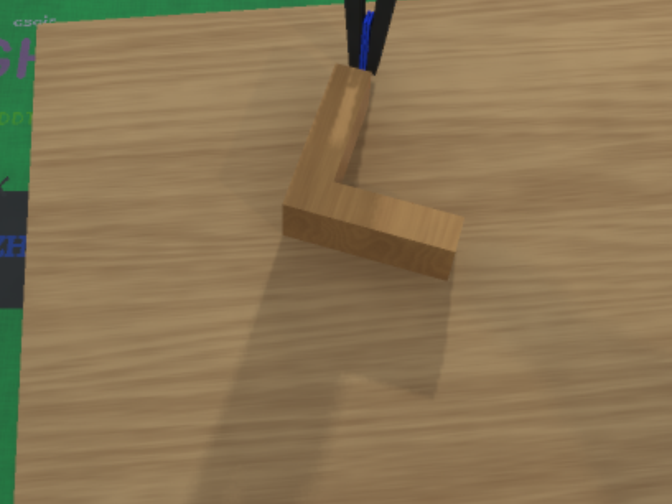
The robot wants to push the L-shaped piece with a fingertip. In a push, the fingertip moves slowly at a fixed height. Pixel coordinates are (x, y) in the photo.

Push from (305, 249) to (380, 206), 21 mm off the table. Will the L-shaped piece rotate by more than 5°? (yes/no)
yes
